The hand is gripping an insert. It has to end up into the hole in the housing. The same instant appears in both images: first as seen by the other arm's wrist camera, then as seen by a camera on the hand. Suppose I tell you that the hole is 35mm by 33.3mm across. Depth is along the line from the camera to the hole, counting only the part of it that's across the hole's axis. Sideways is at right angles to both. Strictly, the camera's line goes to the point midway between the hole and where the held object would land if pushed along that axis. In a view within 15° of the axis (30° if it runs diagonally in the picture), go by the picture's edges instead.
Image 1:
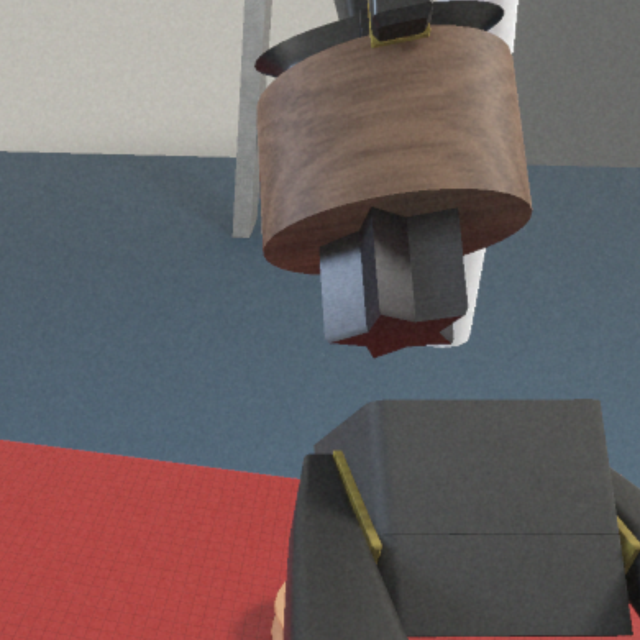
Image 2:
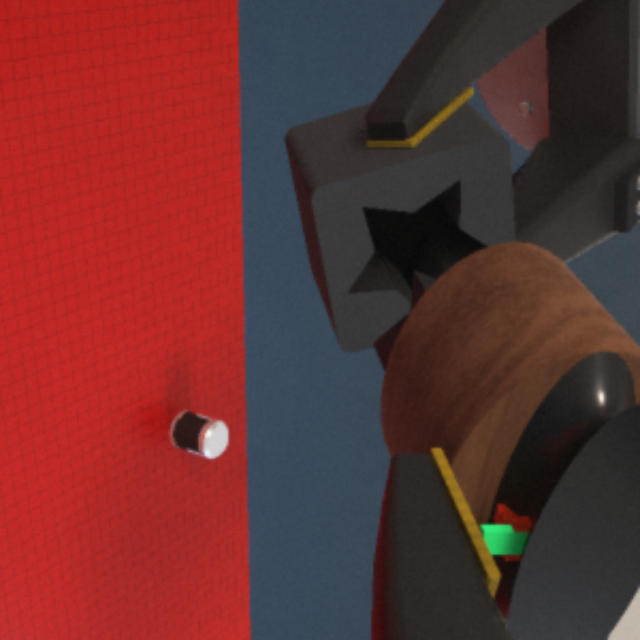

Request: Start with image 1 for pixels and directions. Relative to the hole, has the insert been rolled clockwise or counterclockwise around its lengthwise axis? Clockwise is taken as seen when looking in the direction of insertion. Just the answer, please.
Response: clockwise
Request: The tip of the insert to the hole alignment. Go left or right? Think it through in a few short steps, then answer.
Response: Leading end at (398, 336), hole at (439, 426)
Gap along the axis ≈ 20.9 mm
Pushed straight in, it lands at (406, 427)
Its miss has a component of 32.5 px left
Scale that way ≈ 4.98 px/mm
Offset = 32.5 / 4.98 = 6.5 mm
Answer: right
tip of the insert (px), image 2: (445, 321)
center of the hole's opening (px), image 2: (418, 252)
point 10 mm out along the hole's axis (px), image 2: (430, 271)
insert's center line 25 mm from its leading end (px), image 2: (480, 382)
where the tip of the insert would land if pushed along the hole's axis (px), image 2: (420, 279)
